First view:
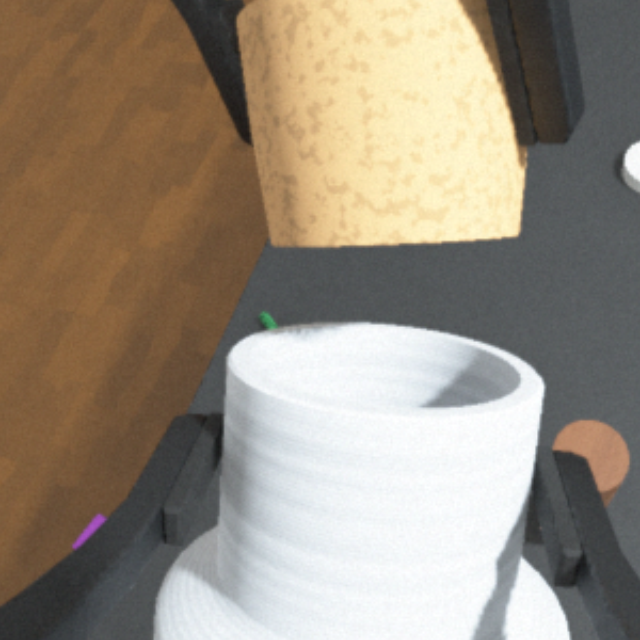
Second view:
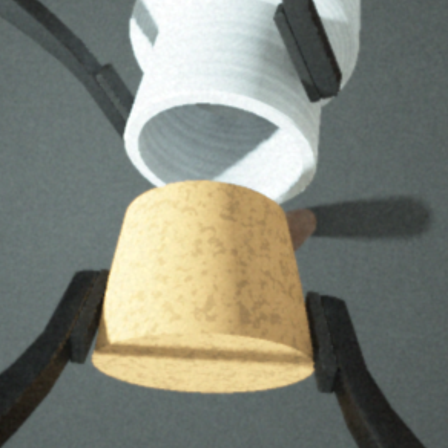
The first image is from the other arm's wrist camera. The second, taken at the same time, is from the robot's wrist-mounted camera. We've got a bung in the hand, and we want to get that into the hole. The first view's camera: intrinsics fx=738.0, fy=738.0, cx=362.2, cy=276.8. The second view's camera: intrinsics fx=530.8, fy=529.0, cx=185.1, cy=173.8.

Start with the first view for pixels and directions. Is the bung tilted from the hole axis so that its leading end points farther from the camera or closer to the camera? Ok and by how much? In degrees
Closer, 5°

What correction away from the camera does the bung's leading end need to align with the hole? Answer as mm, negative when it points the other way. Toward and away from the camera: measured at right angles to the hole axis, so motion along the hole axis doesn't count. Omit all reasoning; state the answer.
0.1

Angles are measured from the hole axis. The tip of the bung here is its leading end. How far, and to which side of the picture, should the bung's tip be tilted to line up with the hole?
8° to the left

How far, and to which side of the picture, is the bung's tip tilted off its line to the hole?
8° to the right
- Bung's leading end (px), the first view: (394, 239)
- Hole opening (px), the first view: (385, 360)
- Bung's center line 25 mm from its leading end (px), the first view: (385, 24)
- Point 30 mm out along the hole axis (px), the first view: (408, 111)
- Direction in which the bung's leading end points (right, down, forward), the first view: [0.04, 1.00, 0.08]
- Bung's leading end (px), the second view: (205, 224)
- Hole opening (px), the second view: (217, 159)
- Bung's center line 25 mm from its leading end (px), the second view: (202, 364)
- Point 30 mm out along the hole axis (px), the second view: (188, 301)
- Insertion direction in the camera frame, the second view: [0.20, -0.81, 0.56]
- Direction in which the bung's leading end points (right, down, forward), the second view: [0.04, -0.83, 0.56]
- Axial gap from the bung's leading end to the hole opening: 15.0 mm
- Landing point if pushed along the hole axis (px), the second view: (218, 159)
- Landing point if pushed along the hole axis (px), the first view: (383, 360)

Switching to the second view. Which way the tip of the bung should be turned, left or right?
It should be turned to the right.

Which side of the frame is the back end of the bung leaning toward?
Right
